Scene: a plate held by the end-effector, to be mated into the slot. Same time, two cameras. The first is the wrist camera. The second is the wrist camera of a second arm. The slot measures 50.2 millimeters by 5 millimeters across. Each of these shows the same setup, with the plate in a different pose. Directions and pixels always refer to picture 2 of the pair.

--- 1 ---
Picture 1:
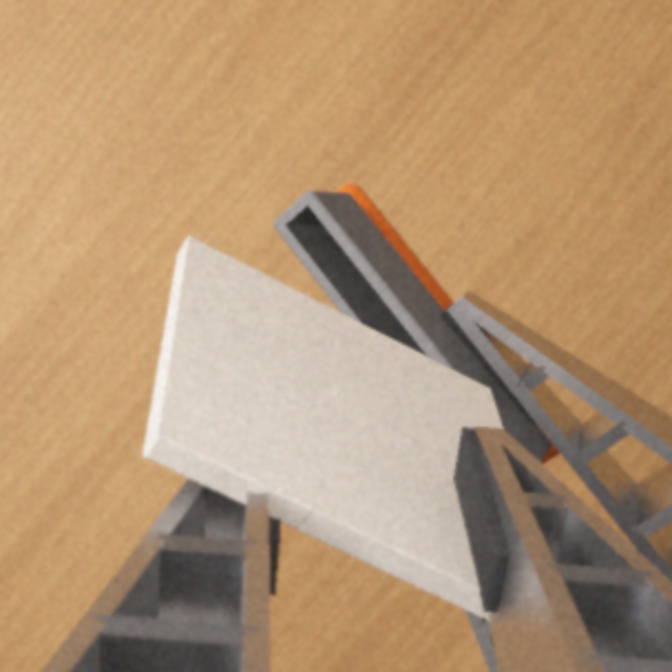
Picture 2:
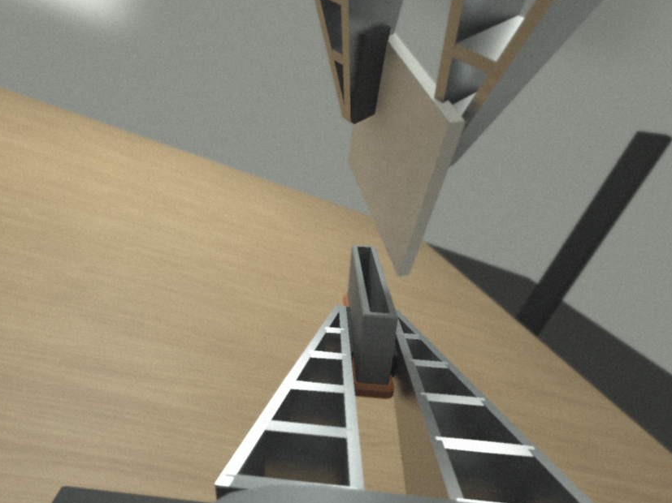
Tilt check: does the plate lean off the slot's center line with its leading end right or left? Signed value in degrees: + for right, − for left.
-4

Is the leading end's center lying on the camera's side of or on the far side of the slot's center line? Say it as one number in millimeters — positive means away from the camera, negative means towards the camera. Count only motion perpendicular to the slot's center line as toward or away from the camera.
+5.5

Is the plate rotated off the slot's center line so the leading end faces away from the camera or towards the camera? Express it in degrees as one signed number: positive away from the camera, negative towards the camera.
+31
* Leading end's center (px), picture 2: (374, 212)

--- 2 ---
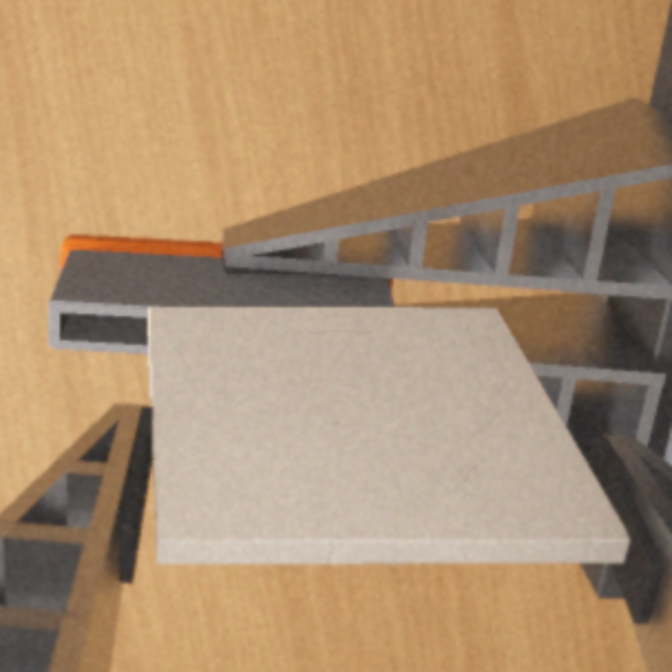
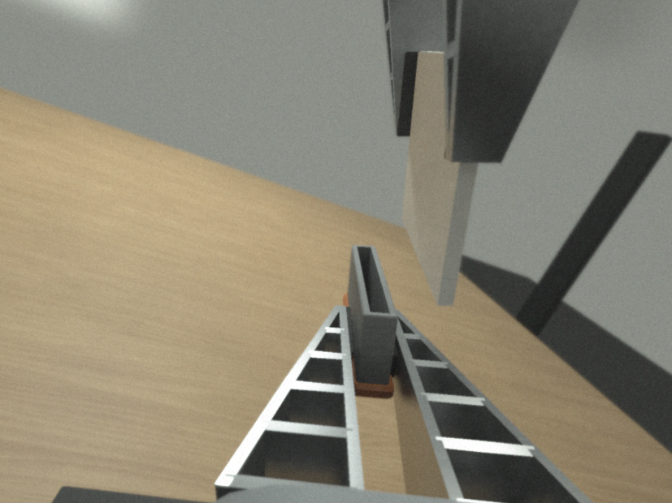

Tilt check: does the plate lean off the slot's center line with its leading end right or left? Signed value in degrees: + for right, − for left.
+2

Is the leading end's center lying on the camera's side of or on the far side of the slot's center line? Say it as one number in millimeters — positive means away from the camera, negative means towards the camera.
-12.0

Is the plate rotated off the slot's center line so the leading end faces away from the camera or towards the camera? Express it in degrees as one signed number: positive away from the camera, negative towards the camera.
+7
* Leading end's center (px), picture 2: (422, 254)
